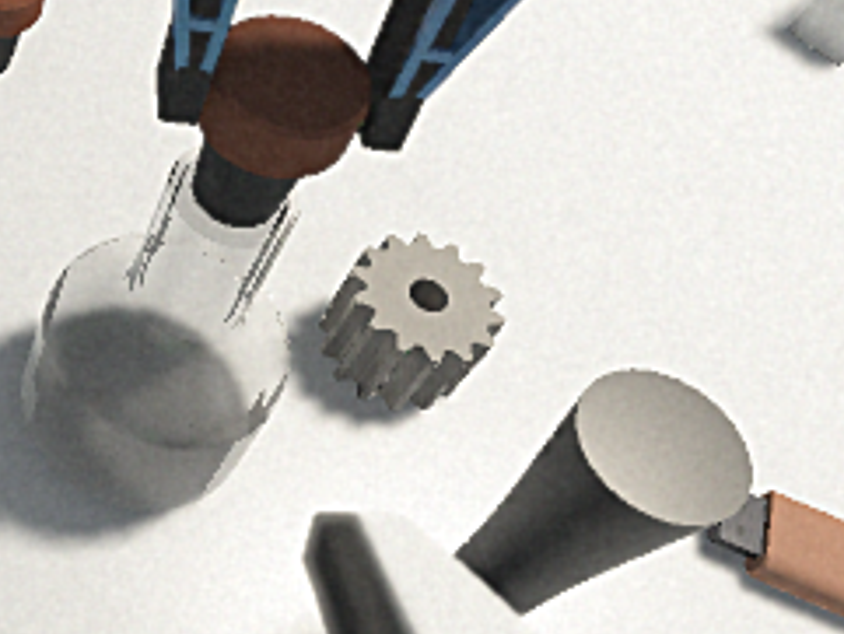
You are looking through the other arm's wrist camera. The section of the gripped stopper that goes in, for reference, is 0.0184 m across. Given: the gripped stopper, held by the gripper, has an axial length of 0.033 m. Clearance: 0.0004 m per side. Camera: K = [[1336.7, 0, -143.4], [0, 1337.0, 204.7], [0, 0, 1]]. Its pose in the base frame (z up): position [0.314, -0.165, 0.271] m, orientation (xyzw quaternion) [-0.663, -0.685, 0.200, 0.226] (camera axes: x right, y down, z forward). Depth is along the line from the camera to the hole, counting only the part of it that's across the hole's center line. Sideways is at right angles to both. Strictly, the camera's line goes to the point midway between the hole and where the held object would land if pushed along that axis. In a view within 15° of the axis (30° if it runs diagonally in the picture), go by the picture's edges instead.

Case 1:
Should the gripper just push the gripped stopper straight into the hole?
Yes. It's lined up and straight, so guide it straight in.

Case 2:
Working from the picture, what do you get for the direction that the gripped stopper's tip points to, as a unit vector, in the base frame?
[0.00, 0.00, -1.00]

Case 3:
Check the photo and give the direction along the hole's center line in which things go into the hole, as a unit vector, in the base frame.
[0.00, 0.00, -1.00]

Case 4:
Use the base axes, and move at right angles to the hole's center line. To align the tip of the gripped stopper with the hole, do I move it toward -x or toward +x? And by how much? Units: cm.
+x, 0.02 cm

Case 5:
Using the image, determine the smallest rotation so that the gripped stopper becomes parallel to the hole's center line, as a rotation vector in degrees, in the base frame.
[0, 0, 0]

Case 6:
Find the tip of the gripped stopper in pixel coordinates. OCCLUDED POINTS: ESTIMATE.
(235, 192)

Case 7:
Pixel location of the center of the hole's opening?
(234, 193)

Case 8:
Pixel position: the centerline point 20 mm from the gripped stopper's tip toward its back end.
(268, 121)

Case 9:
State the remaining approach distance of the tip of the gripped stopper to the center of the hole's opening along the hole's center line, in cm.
0.02 cm

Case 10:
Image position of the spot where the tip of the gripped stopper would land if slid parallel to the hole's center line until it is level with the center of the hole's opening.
(234, 192)

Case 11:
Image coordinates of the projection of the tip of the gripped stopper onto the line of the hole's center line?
(234, 192)

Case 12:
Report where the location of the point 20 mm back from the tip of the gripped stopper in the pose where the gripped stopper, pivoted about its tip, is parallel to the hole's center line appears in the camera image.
(268, 121)
